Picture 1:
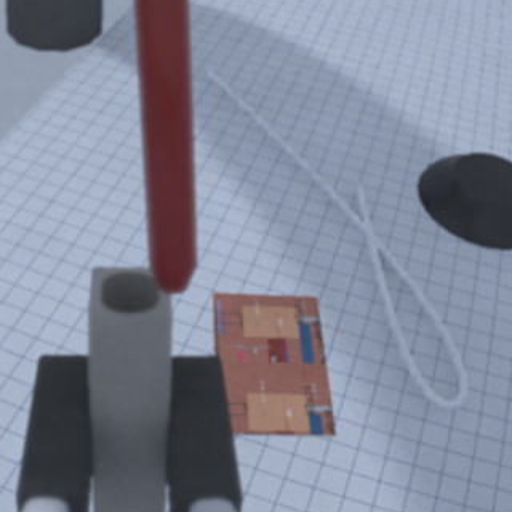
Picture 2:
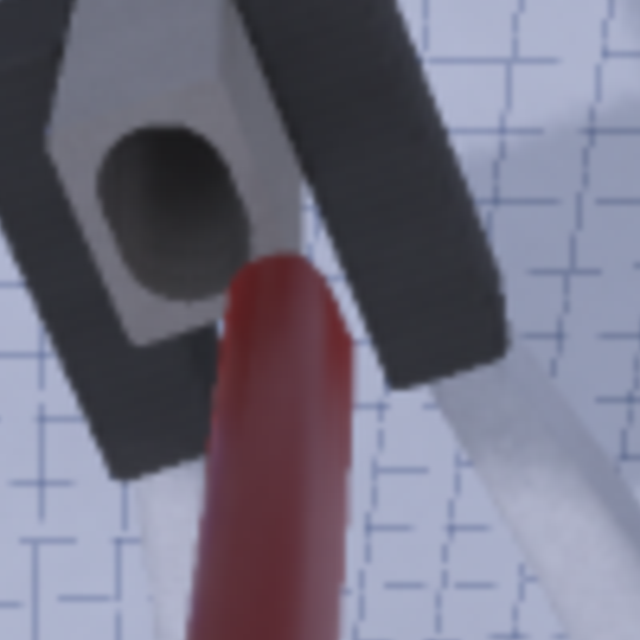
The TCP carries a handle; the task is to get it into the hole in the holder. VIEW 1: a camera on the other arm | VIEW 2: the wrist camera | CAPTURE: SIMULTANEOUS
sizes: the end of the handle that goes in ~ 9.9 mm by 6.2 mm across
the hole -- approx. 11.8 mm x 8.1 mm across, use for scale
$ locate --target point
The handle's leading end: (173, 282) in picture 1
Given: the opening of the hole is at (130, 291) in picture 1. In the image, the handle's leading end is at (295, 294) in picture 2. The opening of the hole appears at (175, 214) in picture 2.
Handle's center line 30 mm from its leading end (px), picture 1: (163, 59)
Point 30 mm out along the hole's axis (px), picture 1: (131, 80)
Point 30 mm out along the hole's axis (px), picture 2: (154, 440)
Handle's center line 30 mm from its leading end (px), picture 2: (269, 577)
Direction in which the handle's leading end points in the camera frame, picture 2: [0.05, -0.45, 0.89]
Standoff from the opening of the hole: 4.6 mm
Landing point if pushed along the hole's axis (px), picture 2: (295, 263)
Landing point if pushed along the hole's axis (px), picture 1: (172, 312)
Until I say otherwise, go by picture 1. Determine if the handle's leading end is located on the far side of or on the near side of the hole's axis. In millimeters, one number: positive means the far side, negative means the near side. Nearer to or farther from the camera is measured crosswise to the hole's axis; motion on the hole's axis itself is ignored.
-5.3
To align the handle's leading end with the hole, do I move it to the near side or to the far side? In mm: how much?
Far side, 5.3 mm
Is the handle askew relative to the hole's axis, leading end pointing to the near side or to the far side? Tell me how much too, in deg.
Far side, 3.5°
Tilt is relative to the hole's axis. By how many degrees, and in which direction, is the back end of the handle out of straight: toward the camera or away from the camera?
3.5°, toward the camera
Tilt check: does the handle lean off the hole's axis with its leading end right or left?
Right
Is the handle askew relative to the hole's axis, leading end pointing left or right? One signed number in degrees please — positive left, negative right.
-3.6
